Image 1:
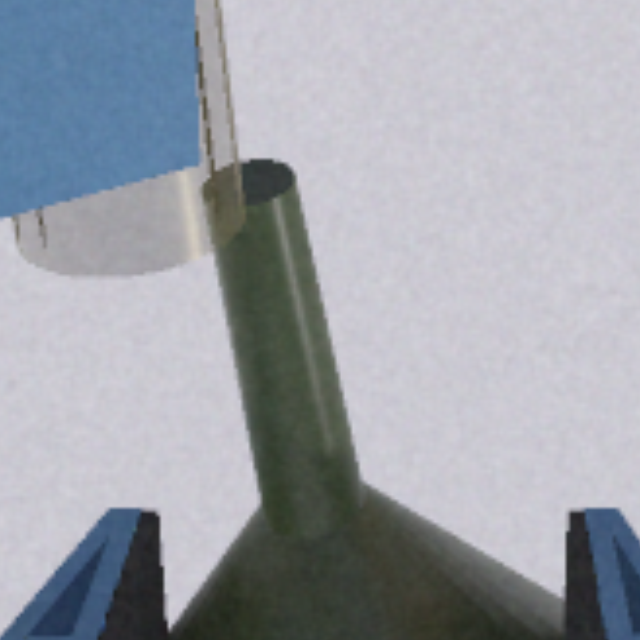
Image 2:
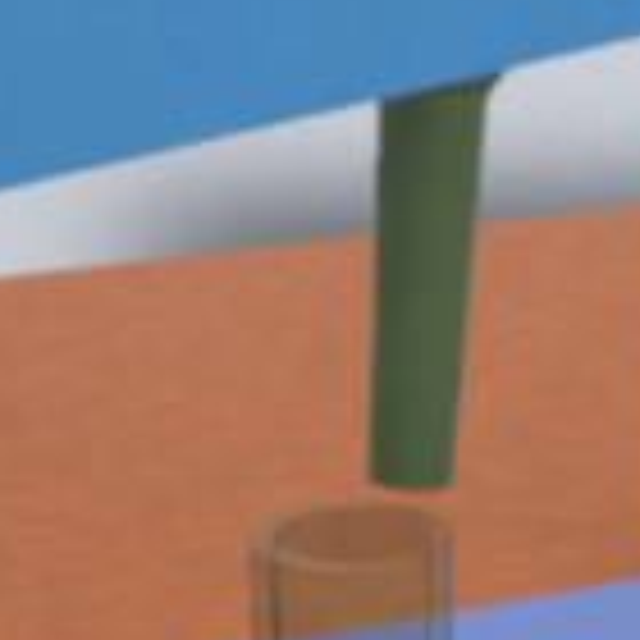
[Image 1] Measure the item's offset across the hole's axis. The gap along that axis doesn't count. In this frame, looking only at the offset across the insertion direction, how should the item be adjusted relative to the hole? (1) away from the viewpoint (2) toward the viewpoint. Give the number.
2
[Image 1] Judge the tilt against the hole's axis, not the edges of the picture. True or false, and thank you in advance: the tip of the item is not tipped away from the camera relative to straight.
True
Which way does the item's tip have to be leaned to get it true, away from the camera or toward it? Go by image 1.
Away
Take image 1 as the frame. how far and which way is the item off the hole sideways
9.0 mm right
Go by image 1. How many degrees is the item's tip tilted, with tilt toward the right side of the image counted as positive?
-4.5°
